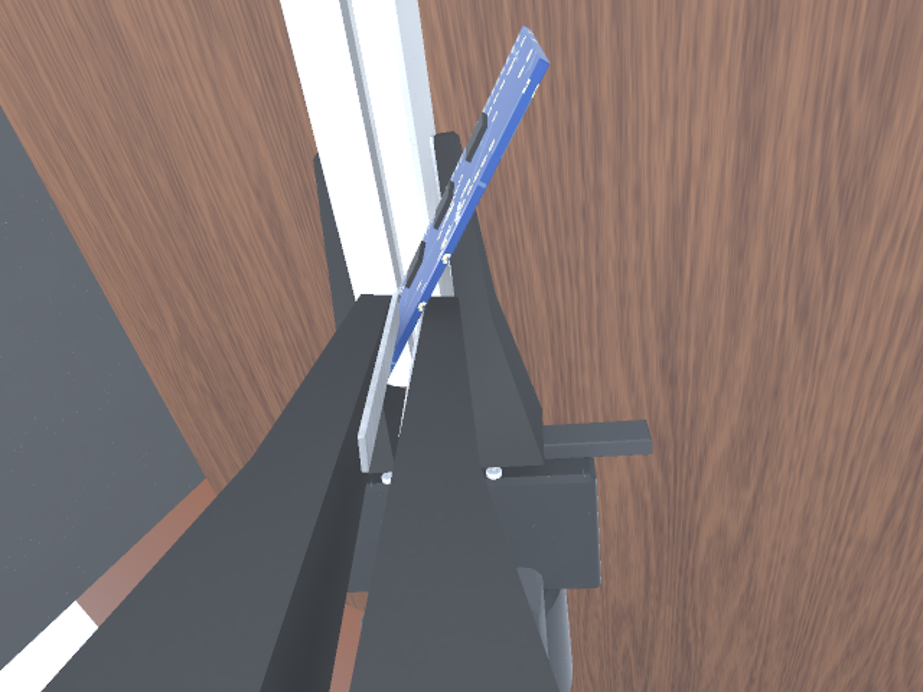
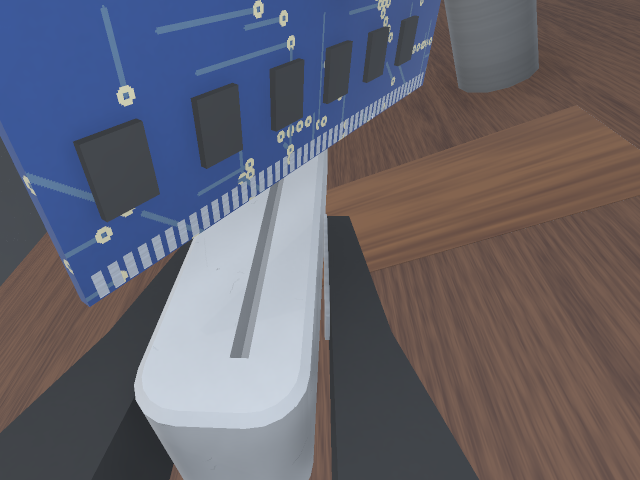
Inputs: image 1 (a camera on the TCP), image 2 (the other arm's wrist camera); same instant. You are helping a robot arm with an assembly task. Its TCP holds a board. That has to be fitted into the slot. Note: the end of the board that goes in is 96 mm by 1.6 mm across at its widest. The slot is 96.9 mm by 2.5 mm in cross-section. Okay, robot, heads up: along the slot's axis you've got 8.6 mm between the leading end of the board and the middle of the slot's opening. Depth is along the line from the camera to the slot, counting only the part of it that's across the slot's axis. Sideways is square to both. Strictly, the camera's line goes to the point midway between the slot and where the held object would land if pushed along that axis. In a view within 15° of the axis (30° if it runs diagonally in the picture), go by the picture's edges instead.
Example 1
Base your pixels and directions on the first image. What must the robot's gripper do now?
Swing the board's rear end 3° left and 2° away from the camera, pivoting on its leading end. Turn it 32° counterclockwise, as seen from its rear end. Shift the board 11.9 mm left and 2.5 mm towards the camera. Then slide it straight in.
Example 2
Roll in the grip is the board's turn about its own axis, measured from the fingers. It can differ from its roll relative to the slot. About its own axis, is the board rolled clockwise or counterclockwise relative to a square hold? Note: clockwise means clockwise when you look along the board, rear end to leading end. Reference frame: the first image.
Clockwise
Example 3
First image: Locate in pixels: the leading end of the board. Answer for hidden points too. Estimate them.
(423, 244)
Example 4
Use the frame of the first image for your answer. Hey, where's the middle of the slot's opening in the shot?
(384, 199)
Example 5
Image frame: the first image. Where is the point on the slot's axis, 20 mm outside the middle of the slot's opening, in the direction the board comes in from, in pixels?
(365, 236)
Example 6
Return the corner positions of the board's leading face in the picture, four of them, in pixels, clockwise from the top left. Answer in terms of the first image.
(516, 39), (524, 43), (358, 387), (353, 384)
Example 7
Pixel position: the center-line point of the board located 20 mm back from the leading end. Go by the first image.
(415, 287)
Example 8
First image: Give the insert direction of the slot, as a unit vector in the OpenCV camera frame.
[0.08, -0.58, 0.81]
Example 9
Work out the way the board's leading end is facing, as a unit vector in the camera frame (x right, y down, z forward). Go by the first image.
[0.03, -0.57, 0.82]
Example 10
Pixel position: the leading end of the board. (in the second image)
(320, 150)
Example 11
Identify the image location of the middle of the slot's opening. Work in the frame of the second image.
(280, 167)
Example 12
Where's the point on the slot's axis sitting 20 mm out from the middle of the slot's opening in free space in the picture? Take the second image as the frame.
(273, 74)
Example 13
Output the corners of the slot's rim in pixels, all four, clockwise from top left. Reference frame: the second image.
(293, 89), (301, 89), (250, 347), (232, 347)
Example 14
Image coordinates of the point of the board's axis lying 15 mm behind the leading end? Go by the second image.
(325, 69)
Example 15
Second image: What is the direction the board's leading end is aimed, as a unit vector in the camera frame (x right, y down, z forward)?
[-0.05, 0.76, 0.65]
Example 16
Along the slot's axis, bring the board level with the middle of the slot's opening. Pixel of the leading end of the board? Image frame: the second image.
(320, 188)
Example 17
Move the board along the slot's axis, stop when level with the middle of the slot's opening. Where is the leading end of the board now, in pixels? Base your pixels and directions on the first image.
(428, 228)
